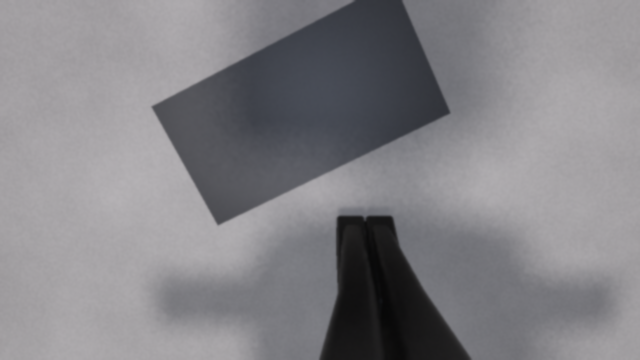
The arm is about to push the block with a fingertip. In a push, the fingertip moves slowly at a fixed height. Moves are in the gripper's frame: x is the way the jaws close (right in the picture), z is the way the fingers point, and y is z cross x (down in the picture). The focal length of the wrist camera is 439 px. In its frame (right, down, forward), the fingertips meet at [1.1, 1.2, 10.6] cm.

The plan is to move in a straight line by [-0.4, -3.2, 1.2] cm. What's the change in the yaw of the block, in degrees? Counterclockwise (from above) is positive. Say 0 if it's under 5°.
34

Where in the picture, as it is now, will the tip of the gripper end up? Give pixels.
[349, 87]

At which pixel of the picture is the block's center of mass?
[302, 108]

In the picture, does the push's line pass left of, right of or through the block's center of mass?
Right of it
